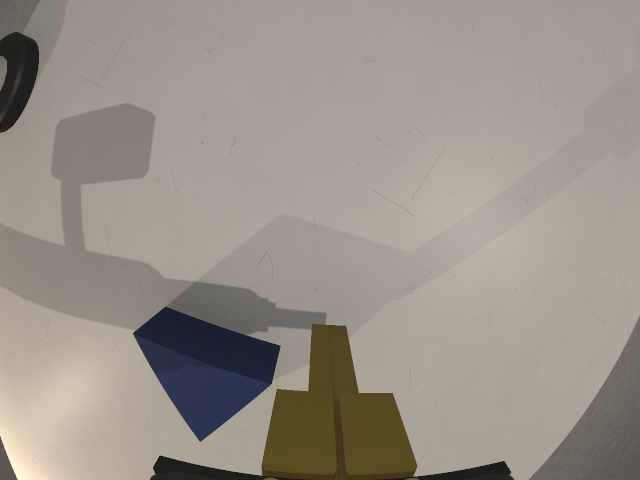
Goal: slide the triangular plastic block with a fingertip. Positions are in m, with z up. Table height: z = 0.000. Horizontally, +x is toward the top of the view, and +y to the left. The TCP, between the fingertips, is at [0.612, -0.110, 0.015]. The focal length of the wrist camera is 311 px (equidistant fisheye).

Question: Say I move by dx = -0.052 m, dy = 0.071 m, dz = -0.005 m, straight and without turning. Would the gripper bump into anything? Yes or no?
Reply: Yes

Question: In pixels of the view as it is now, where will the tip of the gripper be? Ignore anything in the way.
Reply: [219, 395]

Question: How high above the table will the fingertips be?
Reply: 0.010 m

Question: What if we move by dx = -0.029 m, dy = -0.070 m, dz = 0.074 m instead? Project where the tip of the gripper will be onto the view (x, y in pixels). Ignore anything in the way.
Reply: [490, 450]
